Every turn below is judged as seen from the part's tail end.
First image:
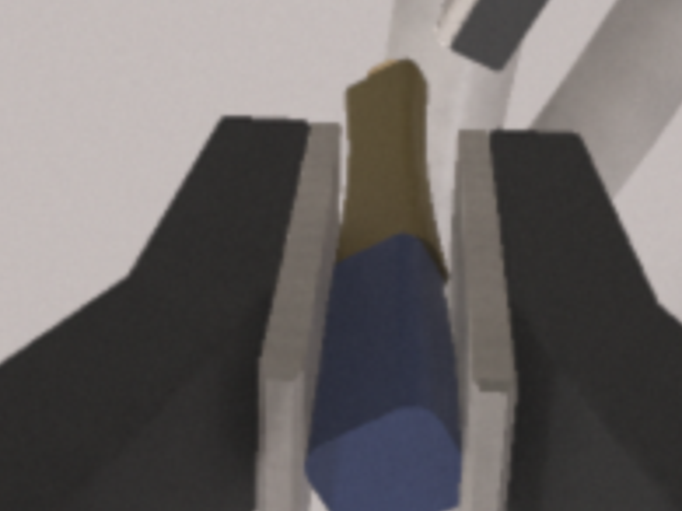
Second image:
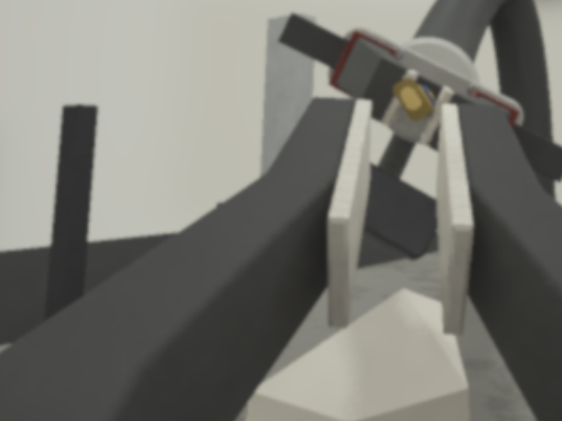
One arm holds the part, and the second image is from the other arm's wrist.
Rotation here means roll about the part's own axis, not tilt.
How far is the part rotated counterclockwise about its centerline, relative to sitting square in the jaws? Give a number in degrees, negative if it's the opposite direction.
31

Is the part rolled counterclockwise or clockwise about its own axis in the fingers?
counterclockwise
